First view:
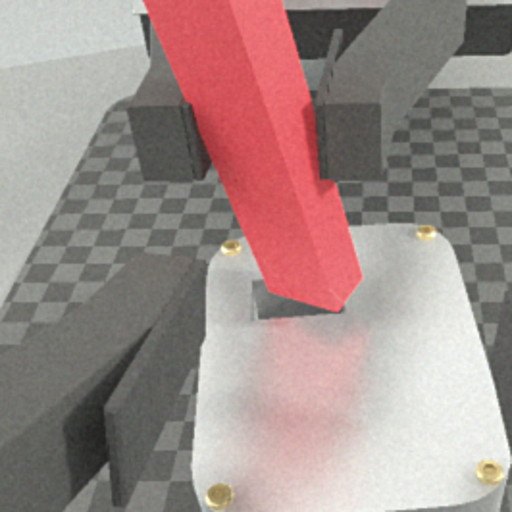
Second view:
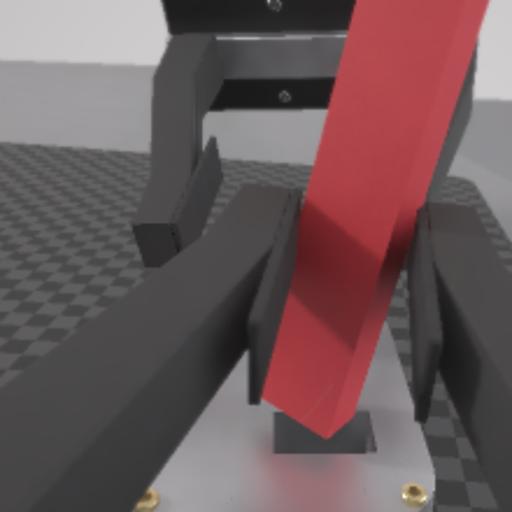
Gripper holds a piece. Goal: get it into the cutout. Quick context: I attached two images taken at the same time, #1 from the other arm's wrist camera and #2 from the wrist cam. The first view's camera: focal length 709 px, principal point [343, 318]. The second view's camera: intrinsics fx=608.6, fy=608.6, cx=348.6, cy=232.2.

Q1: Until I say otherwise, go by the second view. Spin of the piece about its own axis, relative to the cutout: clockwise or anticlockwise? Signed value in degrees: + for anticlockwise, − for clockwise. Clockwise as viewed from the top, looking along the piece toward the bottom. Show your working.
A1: Across its bottom, its midline runs from [269, 383] to [340, 427]
Matched to the cutout, that would run from [260, 397] to [346, 412]
So it's rolled about 36° clockwise
Answer: -36
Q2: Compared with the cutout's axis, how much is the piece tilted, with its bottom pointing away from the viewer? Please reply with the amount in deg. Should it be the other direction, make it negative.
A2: -2
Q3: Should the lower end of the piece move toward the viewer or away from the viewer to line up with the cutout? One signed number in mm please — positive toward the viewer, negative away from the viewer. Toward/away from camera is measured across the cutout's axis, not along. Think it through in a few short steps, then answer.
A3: The second view: bottom at [304, 405], cutout at [323, 431]
The first view: bottom at [315, 284], cutout at [297, 296]
Let g be the gap along the axis, d the offset away from the second view's camera, and s the offset to the right in the second view
s ≈ -4.4 mm
In the second view it looks 4.9 mm out along the axis: 0.77 g + 0.63 d + 0.01 s = 4.9
In the first view it looks 2.0 mm out along the axis: 0.73 g - 0.68 d + 0.09 s = 2.0
Solving: g = 5.0 mm, d = 1.8 mm
Answer: 1.8
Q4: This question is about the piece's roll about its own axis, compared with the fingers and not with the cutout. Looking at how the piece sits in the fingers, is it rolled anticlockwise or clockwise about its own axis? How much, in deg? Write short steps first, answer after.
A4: Across its bottom, its midline runs from [269, 383] to [340, 427]
Square in the fingers, that would run from [261, 393] to [346, 416]
So it's rolled about 28° clockwise
Answer: 28 degrees clockwise
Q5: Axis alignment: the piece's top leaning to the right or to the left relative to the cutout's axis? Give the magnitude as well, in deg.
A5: 11 degrees right
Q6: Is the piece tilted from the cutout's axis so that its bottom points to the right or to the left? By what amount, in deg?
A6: 11 degrees left
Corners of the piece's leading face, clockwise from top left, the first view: [295, 259], [363, 277], [337, 312], [269, 291]
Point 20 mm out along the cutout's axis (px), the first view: [289, 225]
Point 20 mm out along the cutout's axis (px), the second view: [329, 348]
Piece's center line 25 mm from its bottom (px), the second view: [335, 299]
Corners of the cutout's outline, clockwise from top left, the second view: [273, 411], [369, 411], [377, 453], [272, 454]
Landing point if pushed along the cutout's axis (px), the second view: [303, 424]
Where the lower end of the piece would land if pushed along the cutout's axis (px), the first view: [316, 301]
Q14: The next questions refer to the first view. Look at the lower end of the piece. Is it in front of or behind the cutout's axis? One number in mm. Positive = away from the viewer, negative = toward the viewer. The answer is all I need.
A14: -2.3
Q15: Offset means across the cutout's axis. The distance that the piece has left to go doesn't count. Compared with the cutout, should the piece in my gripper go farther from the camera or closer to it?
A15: It should go farther from the camera.
